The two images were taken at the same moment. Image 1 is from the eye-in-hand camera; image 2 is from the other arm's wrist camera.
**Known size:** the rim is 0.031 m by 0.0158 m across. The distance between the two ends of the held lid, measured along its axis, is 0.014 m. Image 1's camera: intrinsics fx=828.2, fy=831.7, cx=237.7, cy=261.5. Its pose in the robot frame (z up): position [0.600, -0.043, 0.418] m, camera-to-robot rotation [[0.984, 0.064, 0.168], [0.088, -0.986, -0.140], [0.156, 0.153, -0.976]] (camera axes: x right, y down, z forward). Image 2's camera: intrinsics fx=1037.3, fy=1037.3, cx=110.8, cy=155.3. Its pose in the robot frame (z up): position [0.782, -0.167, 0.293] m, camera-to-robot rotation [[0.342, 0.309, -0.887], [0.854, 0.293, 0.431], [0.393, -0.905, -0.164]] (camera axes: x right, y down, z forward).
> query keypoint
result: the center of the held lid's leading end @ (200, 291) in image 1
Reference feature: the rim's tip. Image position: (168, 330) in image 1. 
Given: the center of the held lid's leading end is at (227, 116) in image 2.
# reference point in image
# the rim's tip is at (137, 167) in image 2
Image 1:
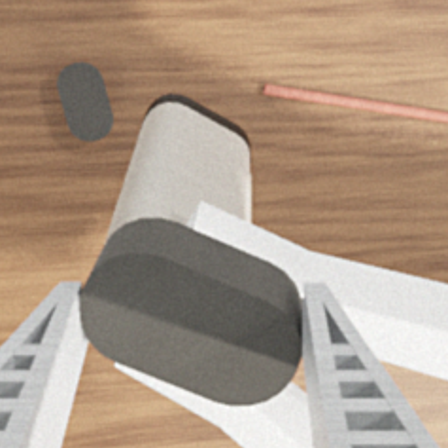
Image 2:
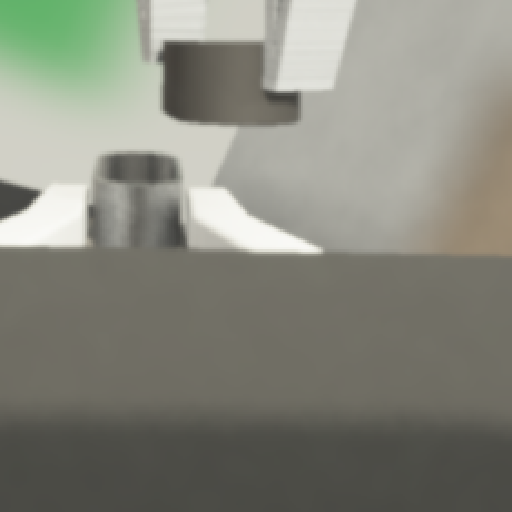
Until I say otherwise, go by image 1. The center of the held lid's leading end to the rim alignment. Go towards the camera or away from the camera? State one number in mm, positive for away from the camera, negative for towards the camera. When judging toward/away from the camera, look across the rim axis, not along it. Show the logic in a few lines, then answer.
Image 1: leading end at (200, 291), rim at (168, 330)
Image 2: leading end at (227, 116), rim at (137, 167)
Let g be the gap along the axis, d the offset away from image 1's camera, and s the offset to the right in image 1
s ≈ 5.0 mm
In image 1 it looks -7.5 mm out along the axis: 0.56 g + 0.83 d - 0.02 s = -7.5
In image 2 it looks 9.6 mm out along the axis: 0.98 g - 0.08 d - 0.19 s = 9.6
Solving: g = 9.5 mm, d = -15.3 mm
Answer: 15.3
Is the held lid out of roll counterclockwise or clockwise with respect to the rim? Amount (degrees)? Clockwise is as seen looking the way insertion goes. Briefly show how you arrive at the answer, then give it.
Across its leading end, its midline runs from (101, 250) to (295, 331)
Matched to the rim, that would run from (106, 240) to (290, 340)
So it's rolled about 7° counterclockwise
Answer: 7° counterclockwise
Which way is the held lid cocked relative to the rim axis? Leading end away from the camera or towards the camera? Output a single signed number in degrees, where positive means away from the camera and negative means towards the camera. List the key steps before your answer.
If it were straight, the held lid would be seen about 31° from end-on
It's seen about 30° from end-on
Its tail end leans 31 - 30 = 1° towards the camera, so its leading end points away from the camera
Answer: 1
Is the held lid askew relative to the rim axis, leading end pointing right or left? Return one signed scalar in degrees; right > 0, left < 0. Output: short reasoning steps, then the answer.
Leading end at (200, 291)
10 mm back along its center line: (192, 321)
If it were straight, that would be at (197, 323)
The difference has a component of 4.5 px left
At about 6.07 px/mm, that's 4.5 / 6.07 = 0.7 mm
Its tail end leans asin(0.7 / 10) = 4° that way, so its leading end points right
Answer: 4
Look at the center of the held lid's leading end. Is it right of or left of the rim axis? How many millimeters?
5.0 mm right
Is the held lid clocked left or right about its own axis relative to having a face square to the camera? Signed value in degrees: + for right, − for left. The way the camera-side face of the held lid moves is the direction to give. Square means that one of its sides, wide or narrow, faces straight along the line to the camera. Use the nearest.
10
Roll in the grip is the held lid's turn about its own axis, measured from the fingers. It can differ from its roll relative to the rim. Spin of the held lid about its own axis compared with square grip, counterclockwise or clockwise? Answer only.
Clockwise
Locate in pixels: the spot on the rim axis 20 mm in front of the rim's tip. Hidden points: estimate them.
(158, 395)
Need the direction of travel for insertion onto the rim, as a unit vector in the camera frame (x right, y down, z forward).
[0.01, -0.49, 0.87]
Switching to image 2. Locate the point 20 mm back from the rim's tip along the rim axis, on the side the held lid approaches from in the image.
(139, 58)
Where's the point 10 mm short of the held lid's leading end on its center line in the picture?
(228, 61)
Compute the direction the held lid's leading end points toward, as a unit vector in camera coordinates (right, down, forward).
[-0.01, 0.99, 0.12]
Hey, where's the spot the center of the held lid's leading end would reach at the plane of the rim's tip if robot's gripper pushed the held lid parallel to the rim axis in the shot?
(225, 167)
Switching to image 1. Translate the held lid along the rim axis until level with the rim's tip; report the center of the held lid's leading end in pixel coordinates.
(202, 265)
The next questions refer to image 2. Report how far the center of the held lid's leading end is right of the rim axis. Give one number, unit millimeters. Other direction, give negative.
16.1
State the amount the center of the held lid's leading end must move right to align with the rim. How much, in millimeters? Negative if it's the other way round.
-16.1
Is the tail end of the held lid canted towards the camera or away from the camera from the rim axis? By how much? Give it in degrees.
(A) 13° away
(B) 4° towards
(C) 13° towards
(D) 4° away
D
